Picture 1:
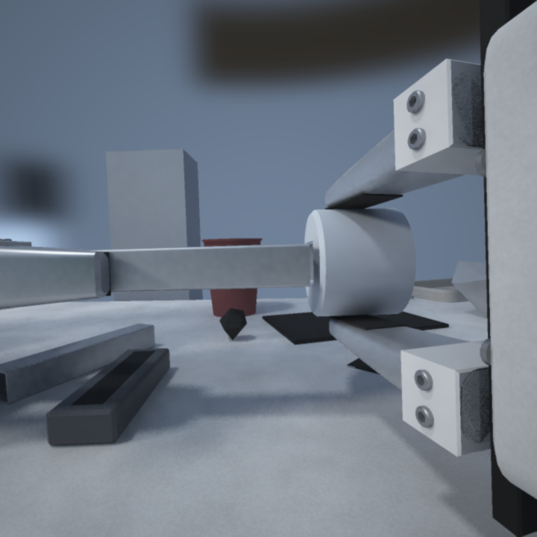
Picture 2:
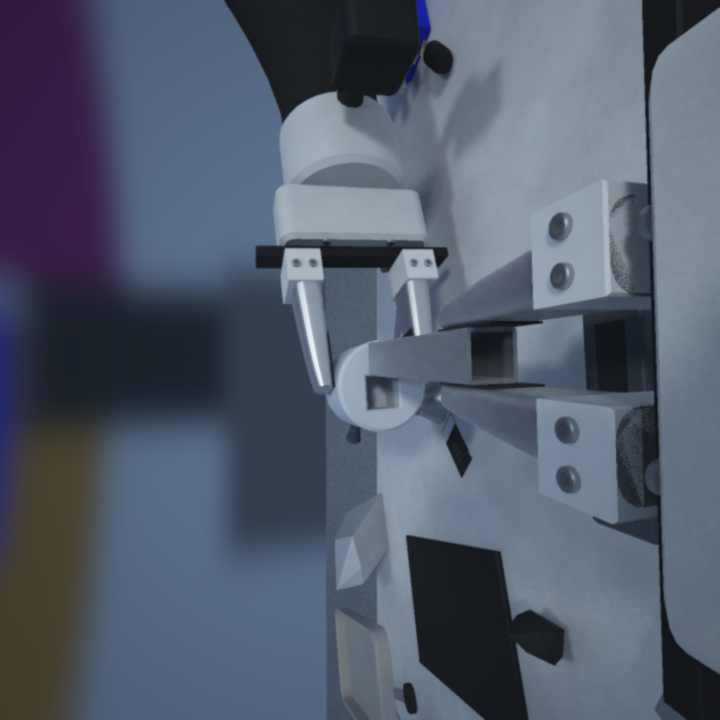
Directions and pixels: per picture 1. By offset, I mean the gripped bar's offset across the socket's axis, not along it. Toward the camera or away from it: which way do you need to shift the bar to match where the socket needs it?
Away

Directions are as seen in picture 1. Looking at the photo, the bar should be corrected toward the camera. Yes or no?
No

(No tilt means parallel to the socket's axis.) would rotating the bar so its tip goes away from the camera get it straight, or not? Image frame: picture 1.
yes

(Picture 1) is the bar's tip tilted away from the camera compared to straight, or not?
no

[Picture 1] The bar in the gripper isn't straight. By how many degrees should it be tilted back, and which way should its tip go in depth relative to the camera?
3°, tip away from the camera

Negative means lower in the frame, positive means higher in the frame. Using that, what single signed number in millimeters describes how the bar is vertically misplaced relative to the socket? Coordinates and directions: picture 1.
-0.7 mm
